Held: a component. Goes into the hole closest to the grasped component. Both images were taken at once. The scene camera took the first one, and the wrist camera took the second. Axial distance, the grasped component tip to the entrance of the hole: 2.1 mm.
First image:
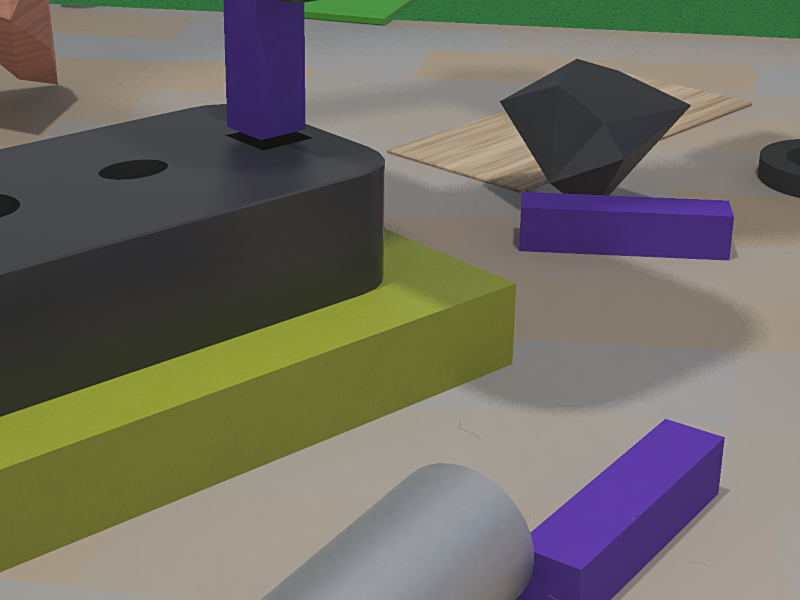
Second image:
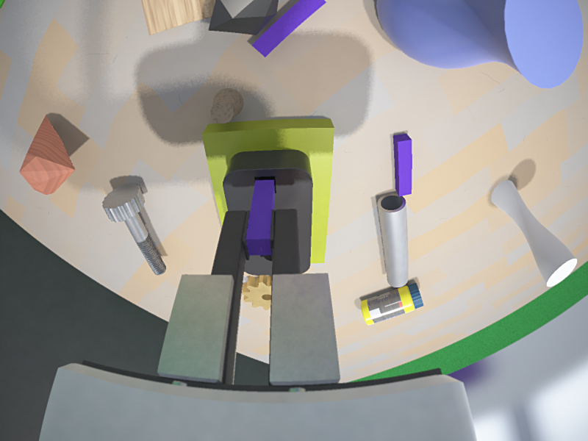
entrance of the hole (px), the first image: (269, 136)
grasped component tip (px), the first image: (266, 128)
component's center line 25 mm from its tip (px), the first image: (263, 10)
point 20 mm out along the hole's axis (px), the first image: (267, 43)
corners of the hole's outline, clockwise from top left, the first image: (224, 135), (275, 123), (313, 138), (263, 150)
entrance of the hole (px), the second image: (265, 185)
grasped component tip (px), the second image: (265, 187)
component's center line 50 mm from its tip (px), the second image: (259, 243)
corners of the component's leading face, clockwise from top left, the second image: (255, 180), (273, 179), (275, 195), (257, 195)
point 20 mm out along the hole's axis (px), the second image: (263, 203)
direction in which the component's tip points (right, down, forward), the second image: [-0.02, -0.65, 0.76]
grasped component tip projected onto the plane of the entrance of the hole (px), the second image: (265, 186)
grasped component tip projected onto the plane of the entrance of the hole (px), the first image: (266, 137)

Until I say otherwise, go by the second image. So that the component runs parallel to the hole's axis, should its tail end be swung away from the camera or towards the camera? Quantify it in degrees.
away, 0.1°

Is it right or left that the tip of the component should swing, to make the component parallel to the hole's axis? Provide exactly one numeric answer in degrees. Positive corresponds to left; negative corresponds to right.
0.1

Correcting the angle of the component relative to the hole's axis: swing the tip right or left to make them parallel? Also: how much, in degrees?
left, 0.1°

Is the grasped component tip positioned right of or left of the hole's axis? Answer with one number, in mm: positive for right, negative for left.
0

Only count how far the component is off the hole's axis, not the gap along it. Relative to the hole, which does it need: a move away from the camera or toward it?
toward

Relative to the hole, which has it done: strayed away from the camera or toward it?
away
